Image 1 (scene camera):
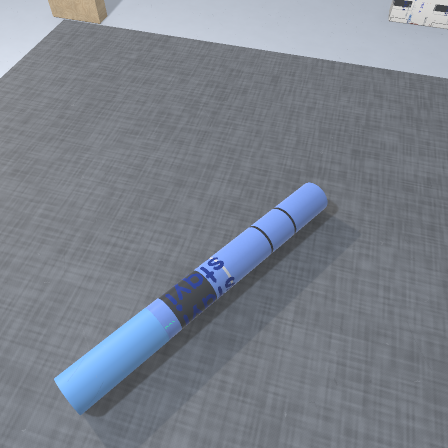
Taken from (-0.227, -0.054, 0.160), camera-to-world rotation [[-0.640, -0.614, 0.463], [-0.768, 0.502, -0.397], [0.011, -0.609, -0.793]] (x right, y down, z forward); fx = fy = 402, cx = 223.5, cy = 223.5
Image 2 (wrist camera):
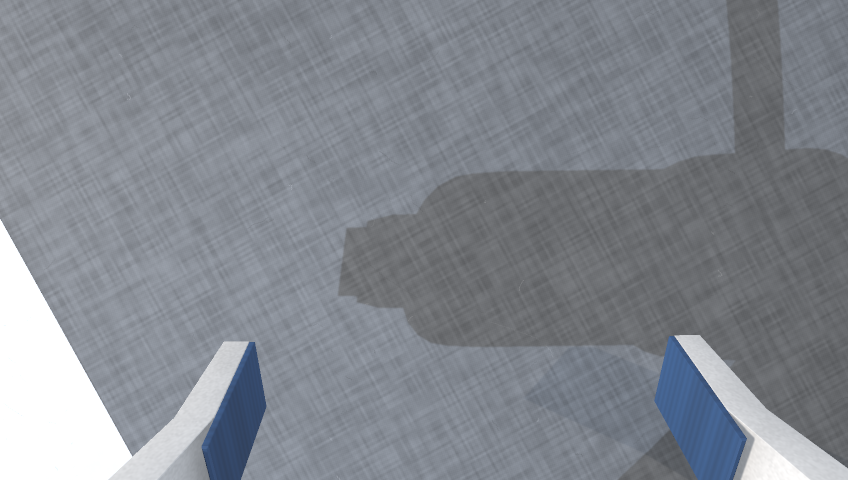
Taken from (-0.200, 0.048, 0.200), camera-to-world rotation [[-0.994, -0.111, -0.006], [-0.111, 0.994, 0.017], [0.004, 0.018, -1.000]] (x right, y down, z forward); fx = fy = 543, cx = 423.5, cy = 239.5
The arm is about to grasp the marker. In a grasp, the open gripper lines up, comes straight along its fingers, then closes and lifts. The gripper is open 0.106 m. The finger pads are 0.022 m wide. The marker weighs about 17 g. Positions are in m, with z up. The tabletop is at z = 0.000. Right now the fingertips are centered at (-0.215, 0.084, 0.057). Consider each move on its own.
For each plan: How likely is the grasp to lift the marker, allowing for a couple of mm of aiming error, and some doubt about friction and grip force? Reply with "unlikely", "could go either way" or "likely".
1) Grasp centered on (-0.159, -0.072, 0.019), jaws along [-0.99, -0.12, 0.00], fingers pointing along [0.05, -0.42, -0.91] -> unlikely
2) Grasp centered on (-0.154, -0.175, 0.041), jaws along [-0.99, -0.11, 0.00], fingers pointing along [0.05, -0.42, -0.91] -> unlikely
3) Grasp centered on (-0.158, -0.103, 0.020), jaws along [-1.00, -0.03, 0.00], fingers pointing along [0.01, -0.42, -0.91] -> unlikely
